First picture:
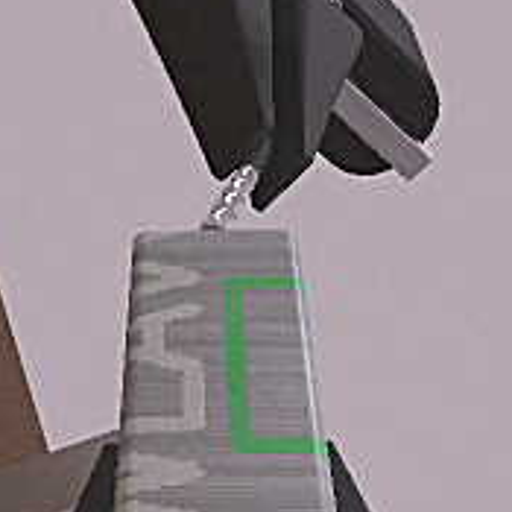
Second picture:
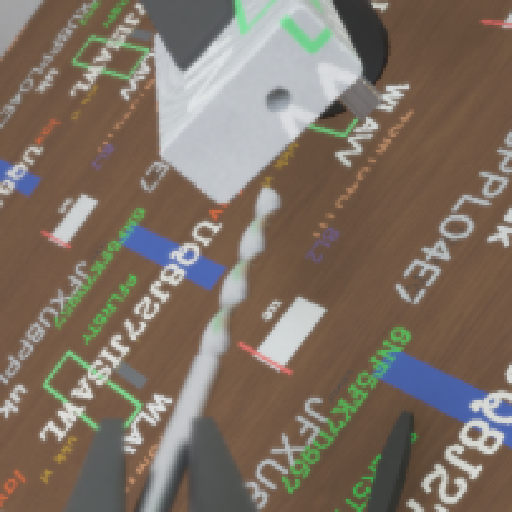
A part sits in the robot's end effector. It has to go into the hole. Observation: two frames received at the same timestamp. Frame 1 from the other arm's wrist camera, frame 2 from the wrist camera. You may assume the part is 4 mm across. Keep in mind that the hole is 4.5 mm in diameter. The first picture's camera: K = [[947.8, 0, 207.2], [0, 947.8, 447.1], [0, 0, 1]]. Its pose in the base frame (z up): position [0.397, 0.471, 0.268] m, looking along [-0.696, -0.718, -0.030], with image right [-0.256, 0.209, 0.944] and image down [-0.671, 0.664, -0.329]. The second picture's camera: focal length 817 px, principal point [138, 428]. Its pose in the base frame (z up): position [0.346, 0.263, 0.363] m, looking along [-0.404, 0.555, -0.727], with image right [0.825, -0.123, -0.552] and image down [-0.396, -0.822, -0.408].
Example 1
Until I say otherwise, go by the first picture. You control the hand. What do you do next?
Swing the part's rear end 9° to the left and 19° toward the viewer, pivoting on its leading end. Shift the part 0.10 cm to the left and 0.47 cm toward the viewer. Then push it straight in.
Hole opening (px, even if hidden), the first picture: [208, 328]
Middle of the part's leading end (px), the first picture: [213, 231]
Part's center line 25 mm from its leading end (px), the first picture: [238, 191]
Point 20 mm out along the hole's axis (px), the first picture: [205, 230]
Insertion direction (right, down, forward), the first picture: [0.01, 0.72, -0.70]
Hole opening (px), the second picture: [278, 100]
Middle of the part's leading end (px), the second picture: [272, 196]
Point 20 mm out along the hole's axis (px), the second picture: [294, 157]
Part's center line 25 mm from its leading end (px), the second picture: [230, 307]
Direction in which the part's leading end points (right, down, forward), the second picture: [0.32, -0.76, 0.56]
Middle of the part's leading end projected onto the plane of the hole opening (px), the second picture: [254, 116]
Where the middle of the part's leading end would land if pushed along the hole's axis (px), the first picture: [218, 360]
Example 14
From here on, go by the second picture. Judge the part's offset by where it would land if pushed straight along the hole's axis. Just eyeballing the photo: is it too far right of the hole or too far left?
It's too far left.
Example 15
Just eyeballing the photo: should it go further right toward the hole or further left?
It should go further right.
